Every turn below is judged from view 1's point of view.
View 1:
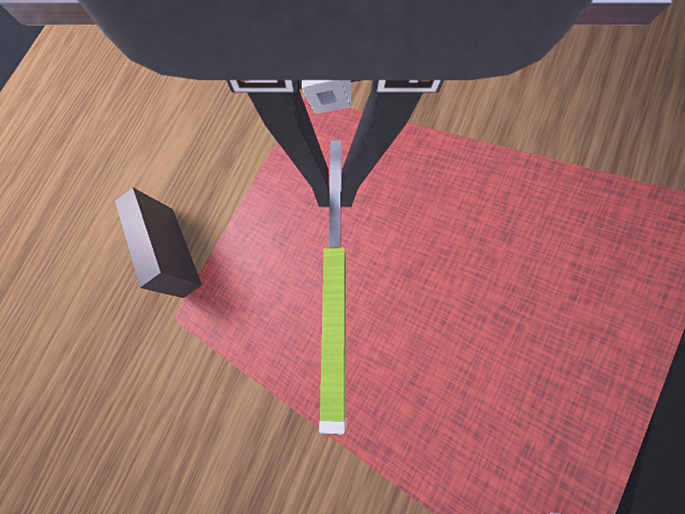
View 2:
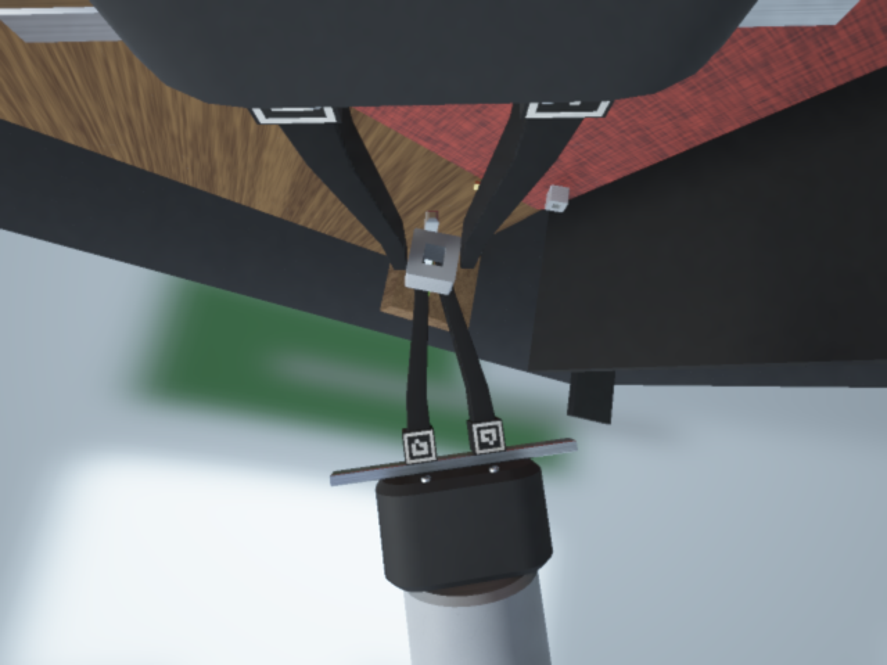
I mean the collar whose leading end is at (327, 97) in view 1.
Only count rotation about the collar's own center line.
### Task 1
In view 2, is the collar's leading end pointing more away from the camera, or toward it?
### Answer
Away

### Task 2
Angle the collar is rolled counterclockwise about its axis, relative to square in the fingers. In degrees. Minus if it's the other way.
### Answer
10.9
